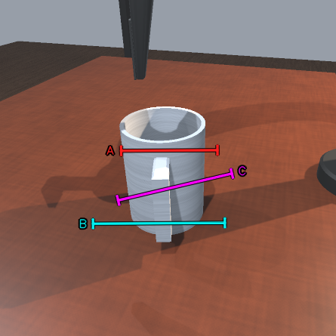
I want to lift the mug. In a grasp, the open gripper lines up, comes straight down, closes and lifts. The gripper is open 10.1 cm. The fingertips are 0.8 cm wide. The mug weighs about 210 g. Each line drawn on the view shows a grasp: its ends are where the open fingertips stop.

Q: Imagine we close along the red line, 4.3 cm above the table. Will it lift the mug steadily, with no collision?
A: No
